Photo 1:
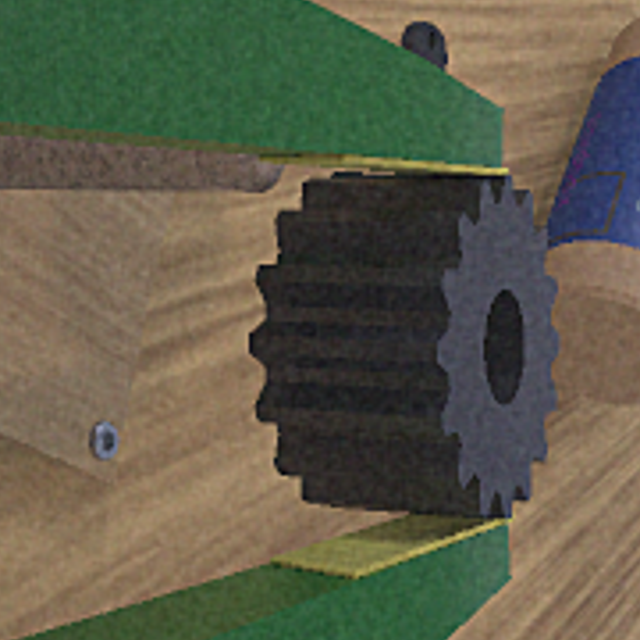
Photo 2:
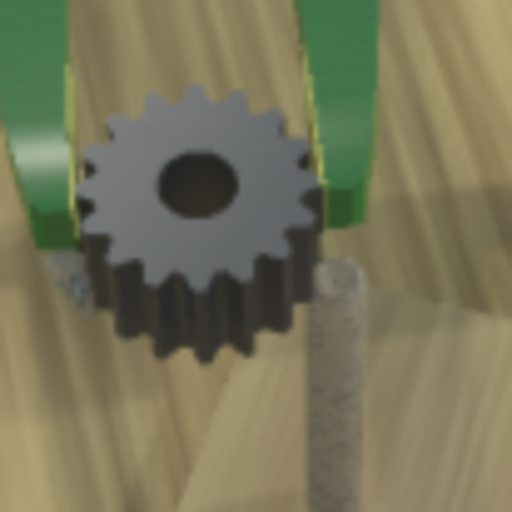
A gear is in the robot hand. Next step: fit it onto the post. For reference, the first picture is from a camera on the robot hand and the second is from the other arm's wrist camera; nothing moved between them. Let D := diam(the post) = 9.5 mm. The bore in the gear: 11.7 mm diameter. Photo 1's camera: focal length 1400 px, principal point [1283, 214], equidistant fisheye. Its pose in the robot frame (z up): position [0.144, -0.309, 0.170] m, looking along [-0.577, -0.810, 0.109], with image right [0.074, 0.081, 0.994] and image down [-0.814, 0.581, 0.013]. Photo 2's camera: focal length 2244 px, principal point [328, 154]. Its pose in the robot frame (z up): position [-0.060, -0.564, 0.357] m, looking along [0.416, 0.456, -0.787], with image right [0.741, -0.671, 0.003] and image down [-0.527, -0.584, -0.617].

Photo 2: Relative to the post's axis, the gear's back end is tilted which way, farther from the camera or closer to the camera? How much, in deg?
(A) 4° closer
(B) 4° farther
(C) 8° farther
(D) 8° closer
A

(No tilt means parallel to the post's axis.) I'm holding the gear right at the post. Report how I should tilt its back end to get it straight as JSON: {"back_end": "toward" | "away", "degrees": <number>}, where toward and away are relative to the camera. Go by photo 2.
{"back_end": "away", "degrees": 4}

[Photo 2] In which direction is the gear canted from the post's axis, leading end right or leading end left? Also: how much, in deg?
0°

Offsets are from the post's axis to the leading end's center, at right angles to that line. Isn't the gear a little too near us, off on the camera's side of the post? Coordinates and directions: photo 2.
Yes
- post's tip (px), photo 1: [270, 147]
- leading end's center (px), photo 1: [331, 340]
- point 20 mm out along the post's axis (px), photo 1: [423, 146]
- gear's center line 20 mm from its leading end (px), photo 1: [496, 347]
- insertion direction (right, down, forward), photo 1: [-0.99, -0.01, -0.11]
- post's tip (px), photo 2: [335, 277]
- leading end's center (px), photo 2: [203, 263]
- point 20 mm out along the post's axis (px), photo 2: [336, 198]
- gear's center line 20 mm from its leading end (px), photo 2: [197, 188]
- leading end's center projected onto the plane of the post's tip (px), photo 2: [205, 293]
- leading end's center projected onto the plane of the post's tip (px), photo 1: [273, 337]
